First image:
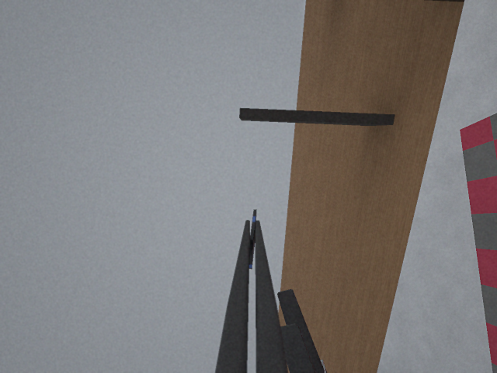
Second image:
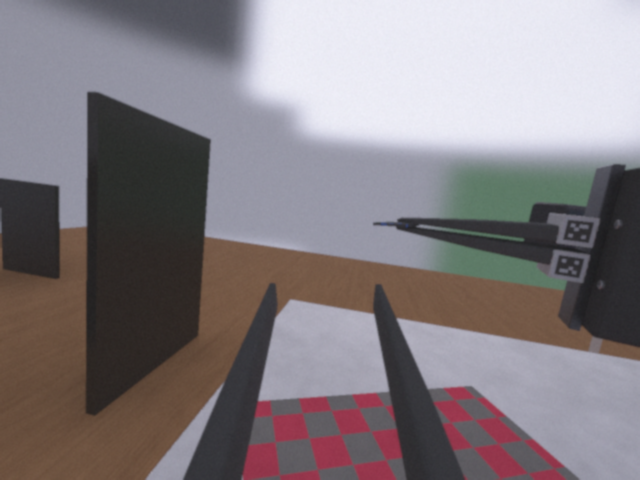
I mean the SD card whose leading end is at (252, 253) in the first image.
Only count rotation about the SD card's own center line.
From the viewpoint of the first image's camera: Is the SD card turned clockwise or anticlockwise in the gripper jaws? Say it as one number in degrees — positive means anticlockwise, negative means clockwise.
-5
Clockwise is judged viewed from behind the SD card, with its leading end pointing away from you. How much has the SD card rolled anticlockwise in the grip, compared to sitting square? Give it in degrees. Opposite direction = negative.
-5
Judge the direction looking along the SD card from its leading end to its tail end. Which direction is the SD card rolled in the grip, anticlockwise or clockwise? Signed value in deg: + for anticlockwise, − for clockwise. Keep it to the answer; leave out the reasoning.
+5
